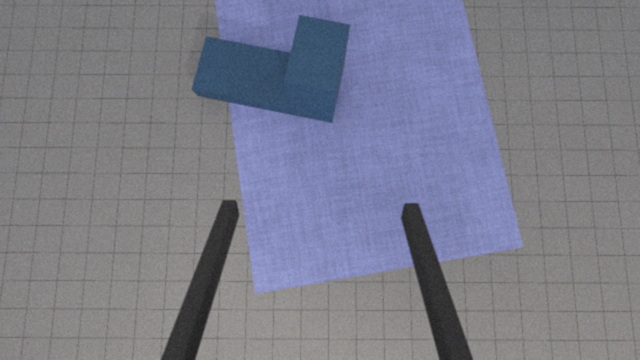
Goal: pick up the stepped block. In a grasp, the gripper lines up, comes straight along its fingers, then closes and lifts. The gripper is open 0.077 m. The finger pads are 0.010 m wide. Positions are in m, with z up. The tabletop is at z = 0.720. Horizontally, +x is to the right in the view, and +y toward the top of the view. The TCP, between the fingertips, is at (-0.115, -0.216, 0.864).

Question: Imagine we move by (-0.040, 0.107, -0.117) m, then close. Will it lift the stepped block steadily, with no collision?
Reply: No.

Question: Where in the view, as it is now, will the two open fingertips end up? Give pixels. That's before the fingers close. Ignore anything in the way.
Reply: (230, 91) and (318, 92)

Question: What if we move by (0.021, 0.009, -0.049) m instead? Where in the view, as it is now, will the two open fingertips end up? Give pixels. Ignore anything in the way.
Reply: (292, 196) and (414, 198)

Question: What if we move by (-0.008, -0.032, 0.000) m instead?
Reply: (218, 277) and (385, 280)
